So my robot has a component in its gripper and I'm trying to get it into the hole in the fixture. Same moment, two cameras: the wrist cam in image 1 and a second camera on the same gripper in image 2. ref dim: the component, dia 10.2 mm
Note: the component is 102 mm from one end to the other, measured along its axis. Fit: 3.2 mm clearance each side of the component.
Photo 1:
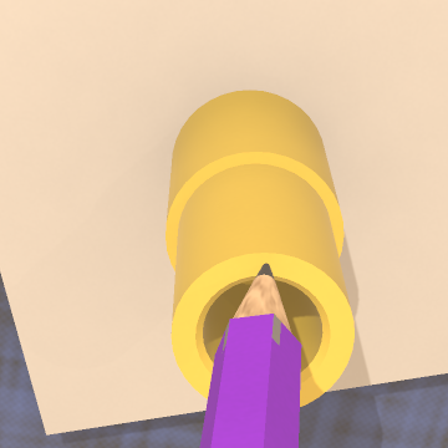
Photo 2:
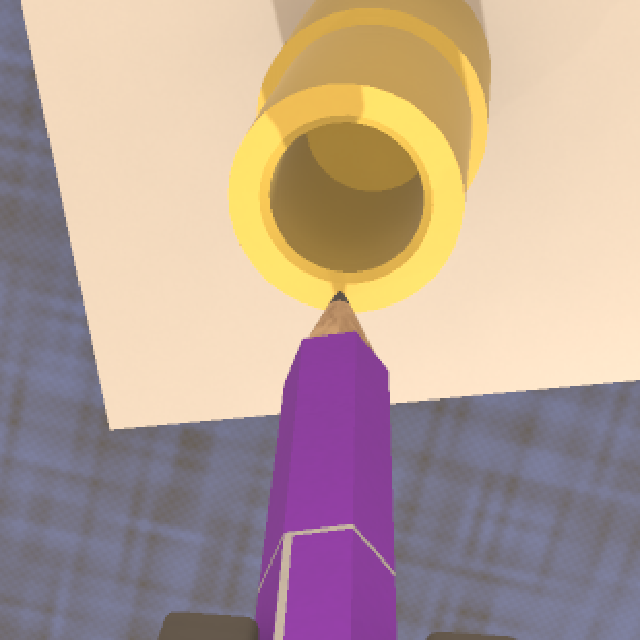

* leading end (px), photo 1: (266, 266)
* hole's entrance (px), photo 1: (262, 336)
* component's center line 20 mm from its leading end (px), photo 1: (259, 336)
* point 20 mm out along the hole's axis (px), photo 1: (269, 413)
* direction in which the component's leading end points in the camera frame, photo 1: [0.08, -0.43, 0.90]
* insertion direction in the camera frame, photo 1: [0.00, -0.43, 0.90]
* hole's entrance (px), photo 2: (345, 201)
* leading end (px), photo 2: (340, 295)
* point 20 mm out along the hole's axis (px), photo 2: (326, 258)
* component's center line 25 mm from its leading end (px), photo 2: (336, 384)
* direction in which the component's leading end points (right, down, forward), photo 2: [-0.03, -0.38, 0.92]
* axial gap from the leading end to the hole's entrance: 0 mm
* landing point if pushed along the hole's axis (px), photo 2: (340, 295)
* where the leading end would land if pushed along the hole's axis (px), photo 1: (266, 266)
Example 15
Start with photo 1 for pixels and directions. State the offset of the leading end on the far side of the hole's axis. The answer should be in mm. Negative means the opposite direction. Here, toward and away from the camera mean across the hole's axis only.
-11
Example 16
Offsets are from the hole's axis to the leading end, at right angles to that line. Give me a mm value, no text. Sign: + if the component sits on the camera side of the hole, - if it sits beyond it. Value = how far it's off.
11
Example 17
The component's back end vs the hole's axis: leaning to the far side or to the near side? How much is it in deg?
1 deg to the near side
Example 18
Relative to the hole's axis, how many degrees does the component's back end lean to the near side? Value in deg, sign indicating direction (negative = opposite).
1
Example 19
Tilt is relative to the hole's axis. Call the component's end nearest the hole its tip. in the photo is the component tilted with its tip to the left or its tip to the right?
right
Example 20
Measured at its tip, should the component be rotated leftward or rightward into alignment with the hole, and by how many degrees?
Leftward, 5°
